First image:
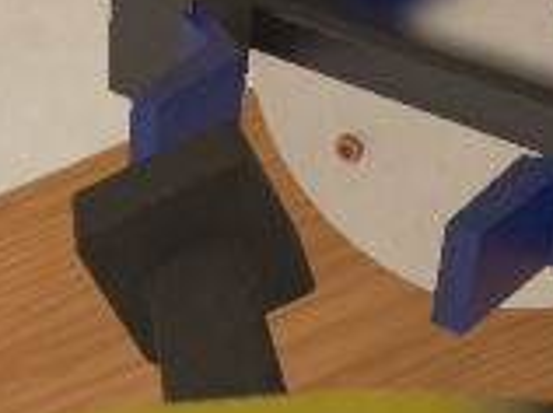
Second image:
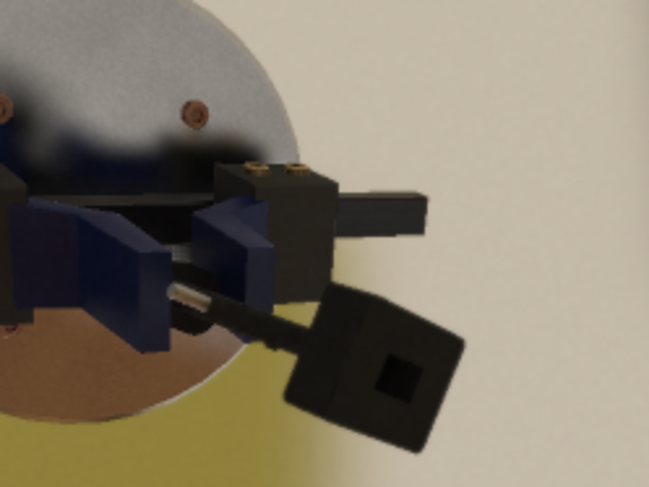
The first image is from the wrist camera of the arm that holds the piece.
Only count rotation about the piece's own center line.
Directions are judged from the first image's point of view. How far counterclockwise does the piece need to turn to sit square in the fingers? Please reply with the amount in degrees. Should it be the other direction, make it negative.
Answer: -26

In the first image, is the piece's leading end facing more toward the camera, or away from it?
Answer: away
